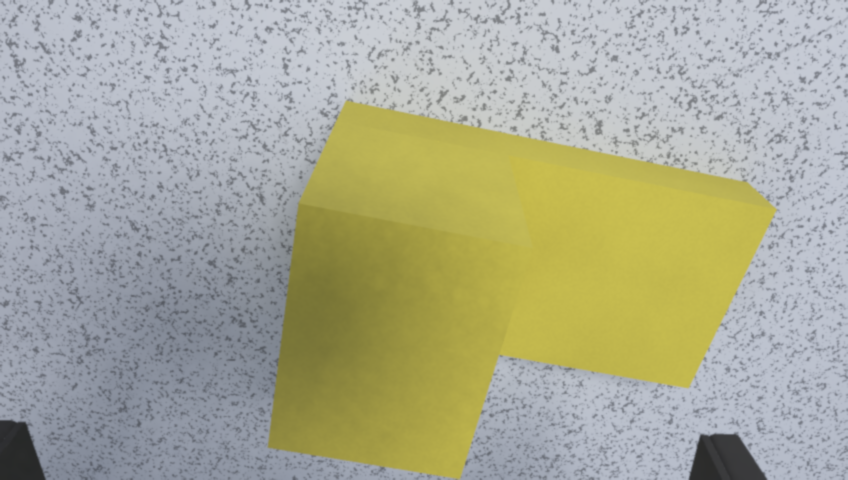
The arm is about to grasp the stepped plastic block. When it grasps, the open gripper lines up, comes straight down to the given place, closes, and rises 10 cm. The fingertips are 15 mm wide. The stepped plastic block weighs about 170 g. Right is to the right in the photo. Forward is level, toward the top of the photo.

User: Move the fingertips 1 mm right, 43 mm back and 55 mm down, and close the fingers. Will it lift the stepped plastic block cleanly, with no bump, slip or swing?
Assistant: No

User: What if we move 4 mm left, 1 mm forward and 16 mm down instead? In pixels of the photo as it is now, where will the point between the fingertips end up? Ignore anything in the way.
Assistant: [349, 391]

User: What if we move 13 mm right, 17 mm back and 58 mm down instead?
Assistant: [441, 334]

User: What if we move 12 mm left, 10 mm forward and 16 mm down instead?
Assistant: [298, 349]
